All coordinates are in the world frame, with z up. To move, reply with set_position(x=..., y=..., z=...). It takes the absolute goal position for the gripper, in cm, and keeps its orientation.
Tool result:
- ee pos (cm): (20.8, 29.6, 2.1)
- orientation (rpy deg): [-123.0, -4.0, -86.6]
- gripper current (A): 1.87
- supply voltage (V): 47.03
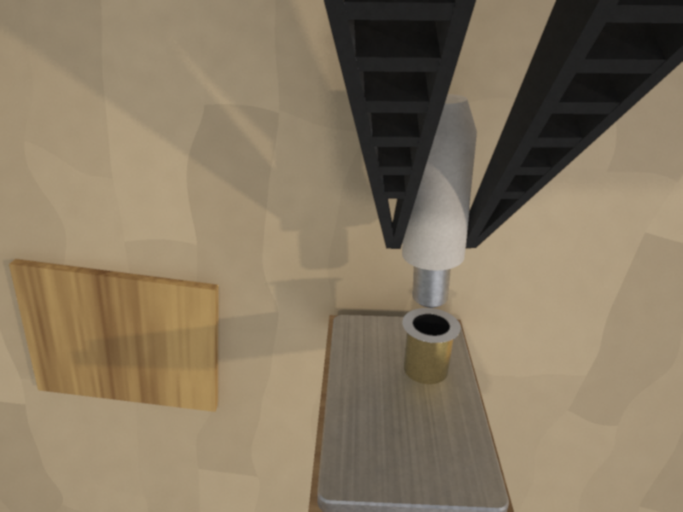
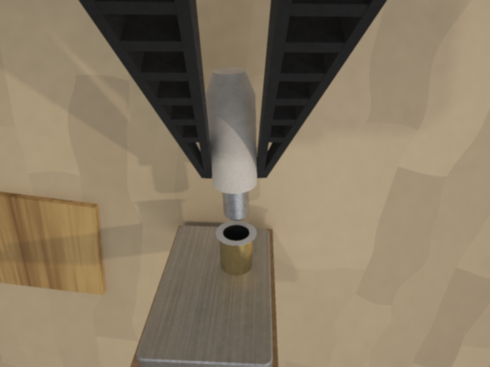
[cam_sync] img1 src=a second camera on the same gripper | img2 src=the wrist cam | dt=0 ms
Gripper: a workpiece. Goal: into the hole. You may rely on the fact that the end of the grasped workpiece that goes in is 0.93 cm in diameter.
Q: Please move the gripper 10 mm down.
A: set_position(x=20.8, y=29.6, z=1.1)
